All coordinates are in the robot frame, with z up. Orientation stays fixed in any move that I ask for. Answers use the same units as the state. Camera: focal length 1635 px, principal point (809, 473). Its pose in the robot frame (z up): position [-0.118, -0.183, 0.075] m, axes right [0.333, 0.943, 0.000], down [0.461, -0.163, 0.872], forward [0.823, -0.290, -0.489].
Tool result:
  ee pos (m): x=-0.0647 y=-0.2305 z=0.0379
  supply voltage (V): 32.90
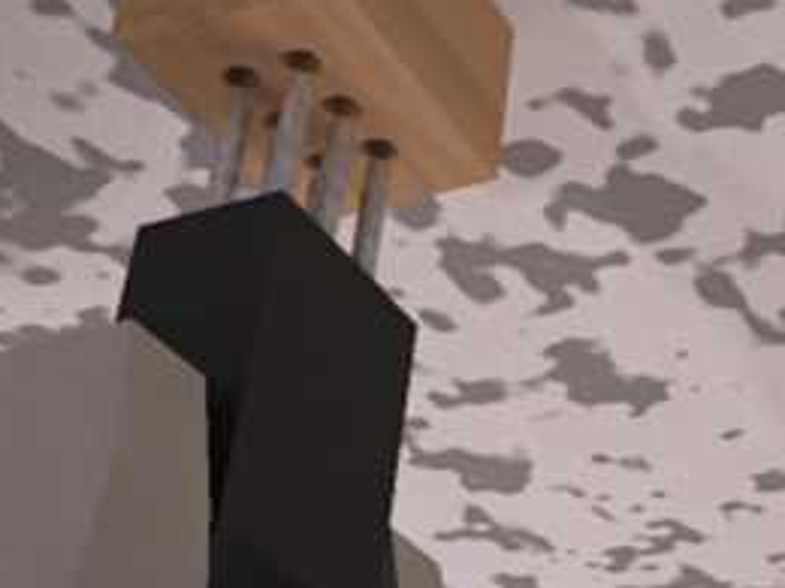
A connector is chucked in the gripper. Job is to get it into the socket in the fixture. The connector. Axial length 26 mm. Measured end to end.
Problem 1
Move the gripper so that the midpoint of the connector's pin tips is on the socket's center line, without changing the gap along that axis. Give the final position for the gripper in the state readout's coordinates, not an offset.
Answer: x=-0.0647 y=-0.2307 z=0.0379
